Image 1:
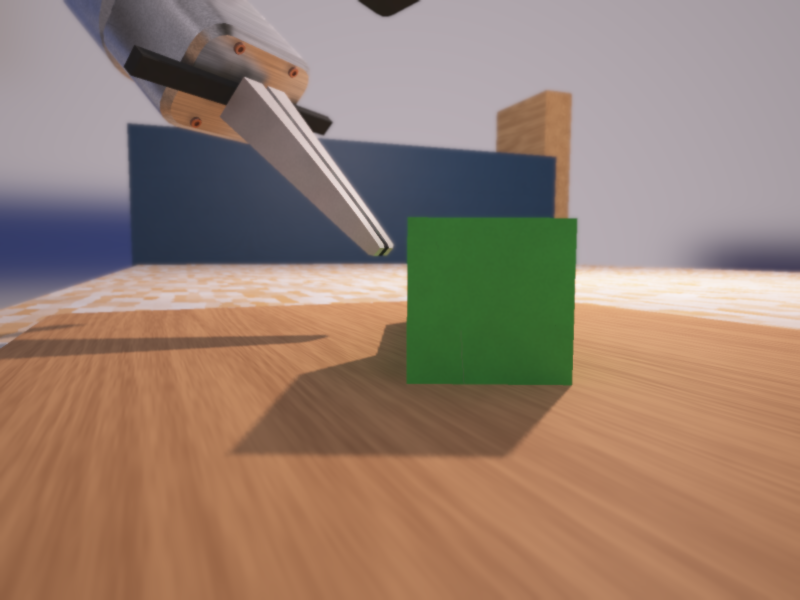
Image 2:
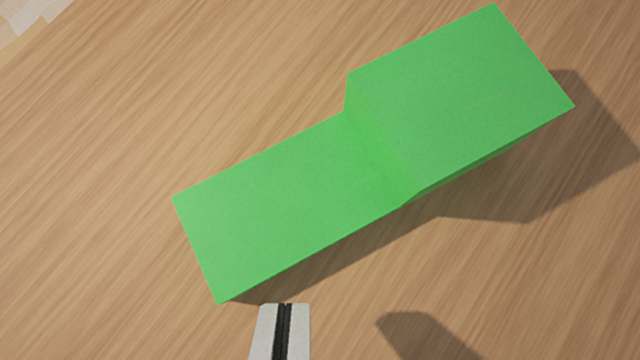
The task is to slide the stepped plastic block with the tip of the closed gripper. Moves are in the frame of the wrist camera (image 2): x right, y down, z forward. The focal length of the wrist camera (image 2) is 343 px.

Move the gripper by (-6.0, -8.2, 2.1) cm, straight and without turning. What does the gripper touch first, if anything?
Nothing
